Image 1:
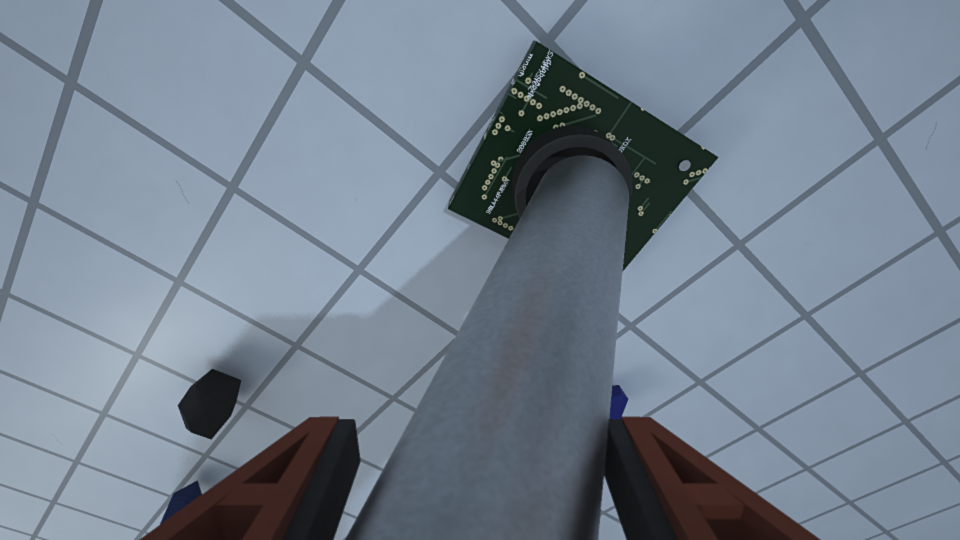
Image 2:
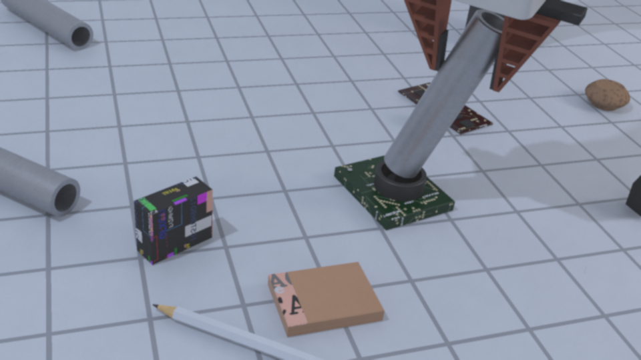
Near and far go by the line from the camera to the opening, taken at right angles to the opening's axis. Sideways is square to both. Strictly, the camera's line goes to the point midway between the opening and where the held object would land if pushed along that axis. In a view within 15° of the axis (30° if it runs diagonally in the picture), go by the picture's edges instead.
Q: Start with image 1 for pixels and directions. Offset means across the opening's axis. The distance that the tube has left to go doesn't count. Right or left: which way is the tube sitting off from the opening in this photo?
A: right

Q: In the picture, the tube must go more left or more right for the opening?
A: More left

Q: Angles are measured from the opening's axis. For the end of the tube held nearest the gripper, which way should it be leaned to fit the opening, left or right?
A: right
